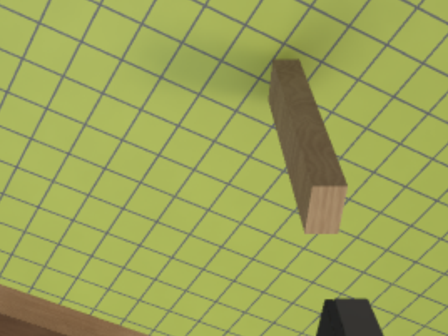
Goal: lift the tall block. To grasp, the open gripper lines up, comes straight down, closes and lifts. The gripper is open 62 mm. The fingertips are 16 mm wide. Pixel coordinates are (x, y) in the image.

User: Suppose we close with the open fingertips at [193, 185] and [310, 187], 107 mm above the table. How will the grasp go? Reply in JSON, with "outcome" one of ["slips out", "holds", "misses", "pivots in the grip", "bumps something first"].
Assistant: {"outcome": "bumps something first"}
